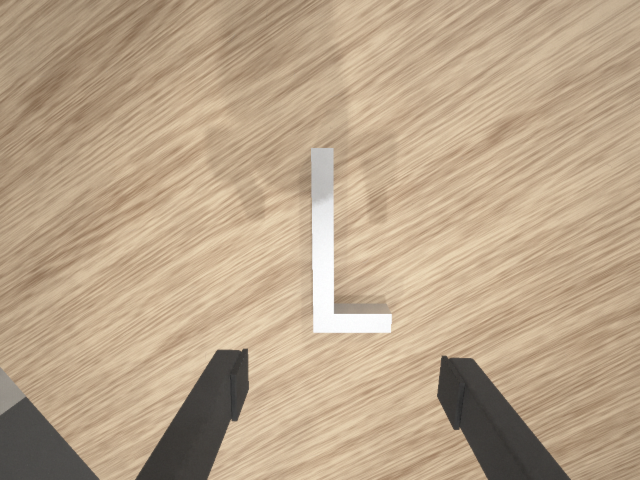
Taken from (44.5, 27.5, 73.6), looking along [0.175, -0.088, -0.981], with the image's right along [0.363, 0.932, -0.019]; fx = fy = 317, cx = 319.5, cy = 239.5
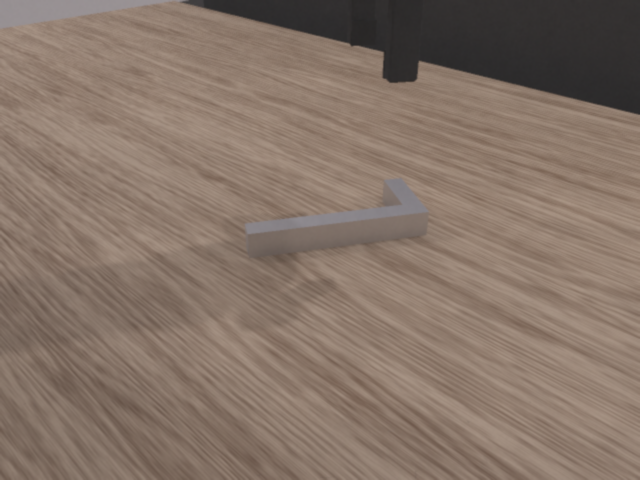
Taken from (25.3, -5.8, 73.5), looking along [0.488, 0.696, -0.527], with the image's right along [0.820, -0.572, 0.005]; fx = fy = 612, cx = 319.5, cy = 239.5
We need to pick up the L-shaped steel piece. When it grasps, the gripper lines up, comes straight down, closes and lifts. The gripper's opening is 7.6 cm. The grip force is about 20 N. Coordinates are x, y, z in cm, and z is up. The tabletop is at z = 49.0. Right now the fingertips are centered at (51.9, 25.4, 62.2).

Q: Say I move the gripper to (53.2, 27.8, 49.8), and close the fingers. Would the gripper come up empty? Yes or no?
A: Yes

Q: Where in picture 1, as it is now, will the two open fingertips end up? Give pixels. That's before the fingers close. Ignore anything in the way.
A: (321, 279) and (418, 283)

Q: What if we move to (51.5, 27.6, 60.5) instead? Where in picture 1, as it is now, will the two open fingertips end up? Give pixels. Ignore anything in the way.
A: (298, 324) and (469, 329)

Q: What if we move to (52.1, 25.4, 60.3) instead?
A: (260, 349) and (426, 355)

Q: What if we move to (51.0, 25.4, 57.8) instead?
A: (261, 306) and (405, 311)

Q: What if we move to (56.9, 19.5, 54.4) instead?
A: (226, 390) and (337, 394)

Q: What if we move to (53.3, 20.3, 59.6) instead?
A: (179, 394) and (330, 399)

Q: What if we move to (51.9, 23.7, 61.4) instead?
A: (216, 370) and (393, 377)

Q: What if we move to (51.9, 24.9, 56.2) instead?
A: (265, 311) and (394, 315)

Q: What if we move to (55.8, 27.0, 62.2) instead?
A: (320, 435) and (503, 442)
